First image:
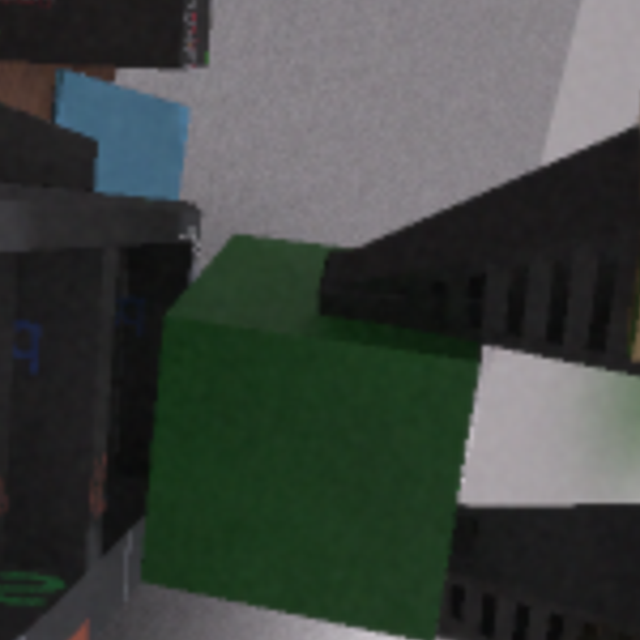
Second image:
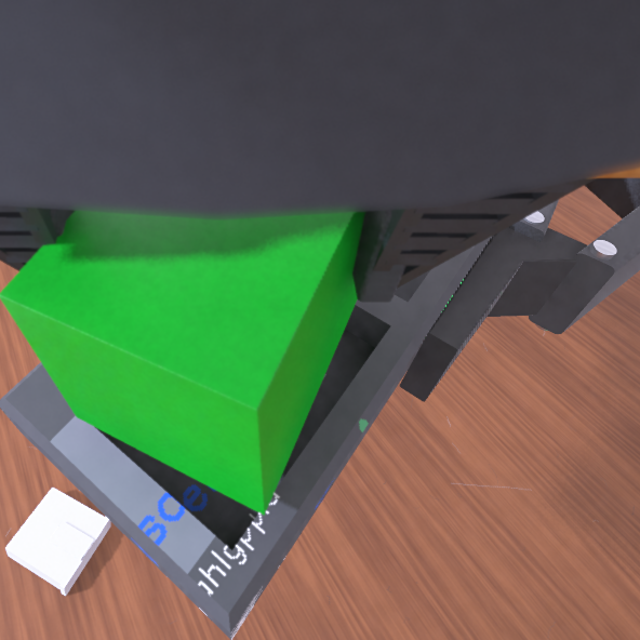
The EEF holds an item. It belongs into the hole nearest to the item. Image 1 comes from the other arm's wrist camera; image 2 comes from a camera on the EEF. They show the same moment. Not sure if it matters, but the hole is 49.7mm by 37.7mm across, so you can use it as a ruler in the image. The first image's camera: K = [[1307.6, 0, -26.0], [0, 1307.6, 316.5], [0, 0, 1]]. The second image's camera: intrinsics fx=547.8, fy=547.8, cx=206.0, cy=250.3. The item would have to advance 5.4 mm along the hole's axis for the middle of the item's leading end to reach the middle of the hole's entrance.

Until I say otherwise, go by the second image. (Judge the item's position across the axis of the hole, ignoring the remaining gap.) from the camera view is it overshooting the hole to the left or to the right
to the left

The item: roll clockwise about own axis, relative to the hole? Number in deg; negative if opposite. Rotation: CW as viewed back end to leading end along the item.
-12

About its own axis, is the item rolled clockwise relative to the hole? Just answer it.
no

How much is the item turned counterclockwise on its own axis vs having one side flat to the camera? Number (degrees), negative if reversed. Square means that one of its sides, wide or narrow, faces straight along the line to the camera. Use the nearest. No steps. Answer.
-33

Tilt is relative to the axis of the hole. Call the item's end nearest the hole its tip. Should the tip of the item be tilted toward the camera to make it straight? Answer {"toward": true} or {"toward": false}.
{"toward": false}

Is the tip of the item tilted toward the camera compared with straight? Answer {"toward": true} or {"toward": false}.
{"toward": true}

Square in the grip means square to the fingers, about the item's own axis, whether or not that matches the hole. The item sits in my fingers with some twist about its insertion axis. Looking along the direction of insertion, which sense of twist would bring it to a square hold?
Counterclockwise

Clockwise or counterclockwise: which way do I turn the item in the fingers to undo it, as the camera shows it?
counterclockwise

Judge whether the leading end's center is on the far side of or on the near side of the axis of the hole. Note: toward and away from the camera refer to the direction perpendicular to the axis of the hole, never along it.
far side

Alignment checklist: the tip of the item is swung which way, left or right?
right

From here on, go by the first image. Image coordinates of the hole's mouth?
[152, 380]

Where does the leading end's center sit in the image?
[190, 392]

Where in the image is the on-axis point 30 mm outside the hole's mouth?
[381, 401]

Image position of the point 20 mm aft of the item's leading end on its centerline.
[342, 416]

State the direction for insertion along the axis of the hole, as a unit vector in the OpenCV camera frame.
[-0.94, -0.07, 0.33]

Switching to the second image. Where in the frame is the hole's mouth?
[234, 362]

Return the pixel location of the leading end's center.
[229, 345]

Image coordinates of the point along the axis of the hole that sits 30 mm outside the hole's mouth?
[233, 266]

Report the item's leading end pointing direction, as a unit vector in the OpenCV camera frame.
[0.10, 0.66, 0.75]

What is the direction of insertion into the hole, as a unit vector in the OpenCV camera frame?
[0.04, 0.62, 0.78]

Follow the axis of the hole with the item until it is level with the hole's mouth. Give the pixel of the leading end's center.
[230, 359]

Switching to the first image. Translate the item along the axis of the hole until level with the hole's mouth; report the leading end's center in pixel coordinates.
[151, 388]
